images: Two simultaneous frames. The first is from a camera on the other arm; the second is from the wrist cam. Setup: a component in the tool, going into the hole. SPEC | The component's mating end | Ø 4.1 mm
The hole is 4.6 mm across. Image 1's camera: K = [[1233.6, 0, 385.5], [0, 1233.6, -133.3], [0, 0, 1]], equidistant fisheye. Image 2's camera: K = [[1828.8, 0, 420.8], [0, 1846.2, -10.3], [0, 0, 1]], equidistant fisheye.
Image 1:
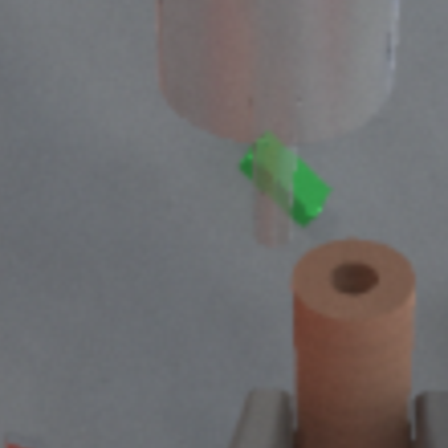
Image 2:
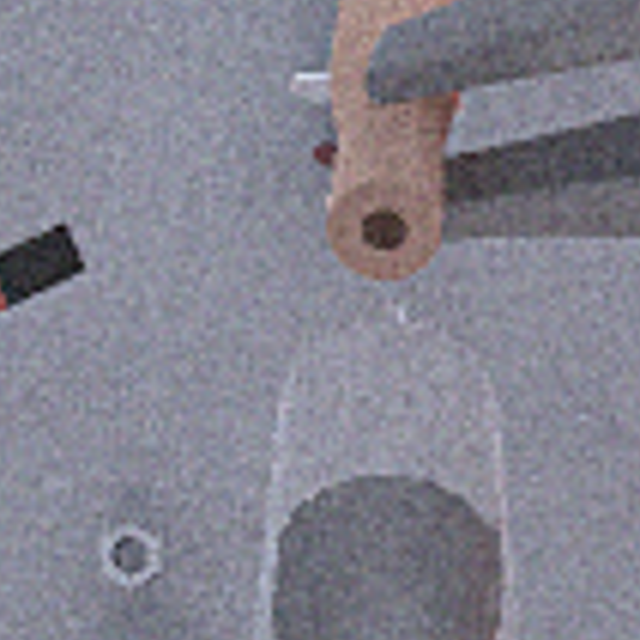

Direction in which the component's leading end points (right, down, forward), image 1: [-0.06, 0.90, 0.43]
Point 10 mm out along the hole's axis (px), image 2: x=380, y=282
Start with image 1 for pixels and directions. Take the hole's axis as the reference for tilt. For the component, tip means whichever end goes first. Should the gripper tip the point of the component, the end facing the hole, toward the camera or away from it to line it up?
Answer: Toward the camera
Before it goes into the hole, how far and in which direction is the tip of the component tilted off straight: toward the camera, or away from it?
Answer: 3° away from the camera
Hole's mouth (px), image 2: x=384, y=230
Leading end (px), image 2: x=389, y=315
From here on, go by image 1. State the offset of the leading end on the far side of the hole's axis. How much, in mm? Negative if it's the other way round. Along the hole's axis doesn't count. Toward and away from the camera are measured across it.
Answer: 2.0
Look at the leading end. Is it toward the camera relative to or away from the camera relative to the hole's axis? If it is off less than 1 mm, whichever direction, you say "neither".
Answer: Away
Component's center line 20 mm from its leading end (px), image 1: x=275, y=59
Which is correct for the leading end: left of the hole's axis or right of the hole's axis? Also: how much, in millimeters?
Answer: Left, 7.4 mm
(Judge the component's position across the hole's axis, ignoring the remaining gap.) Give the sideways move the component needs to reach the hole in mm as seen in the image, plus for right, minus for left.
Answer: +7.4 mm
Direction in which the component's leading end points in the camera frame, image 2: [-0.01, -0.32, 0.95]
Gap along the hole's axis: 3.7 mm
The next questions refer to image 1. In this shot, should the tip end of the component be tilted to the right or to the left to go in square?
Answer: It should be tilted to the right.
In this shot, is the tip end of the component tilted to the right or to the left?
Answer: It's tilted to the left.
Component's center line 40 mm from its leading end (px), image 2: x=386, y=553
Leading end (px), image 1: x=272, y=235
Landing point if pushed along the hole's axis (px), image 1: x=273, y=265
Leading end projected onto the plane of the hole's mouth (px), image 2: x=390, y=296
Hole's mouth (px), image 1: x=353, y=278
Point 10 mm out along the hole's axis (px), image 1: x=354, y=194
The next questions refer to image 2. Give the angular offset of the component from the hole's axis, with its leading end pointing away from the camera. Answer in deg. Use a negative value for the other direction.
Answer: 3
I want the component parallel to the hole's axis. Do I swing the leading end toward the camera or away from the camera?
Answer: Toward
